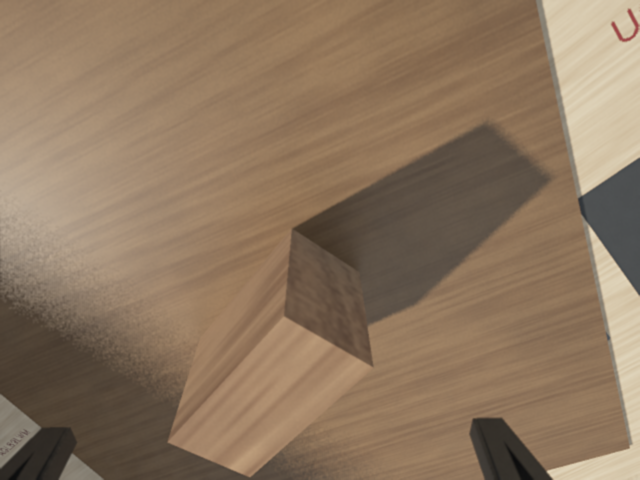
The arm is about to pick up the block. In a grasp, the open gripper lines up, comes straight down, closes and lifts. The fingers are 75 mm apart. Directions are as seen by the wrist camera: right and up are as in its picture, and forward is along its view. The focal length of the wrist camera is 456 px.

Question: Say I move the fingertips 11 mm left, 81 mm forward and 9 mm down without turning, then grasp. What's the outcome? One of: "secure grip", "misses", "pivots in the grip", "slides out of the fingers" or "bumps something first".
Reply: secure grip

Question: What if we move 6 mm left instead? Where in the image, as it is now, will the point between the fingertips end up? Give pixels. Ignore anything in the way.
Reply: (241, 430)

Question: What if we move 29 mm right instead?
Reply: (423, 430)

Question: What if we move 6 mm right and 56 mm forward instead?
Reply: (309, 355)

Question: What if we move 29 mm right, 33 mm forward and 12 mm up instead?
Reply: (396, 331)

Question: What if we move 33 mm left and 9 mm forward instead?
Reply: (118, 411)

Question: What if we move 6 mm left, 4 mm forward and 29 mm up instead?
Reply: (244, 275)

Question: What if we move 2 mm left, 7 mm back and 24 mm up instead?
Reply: (258, 307)
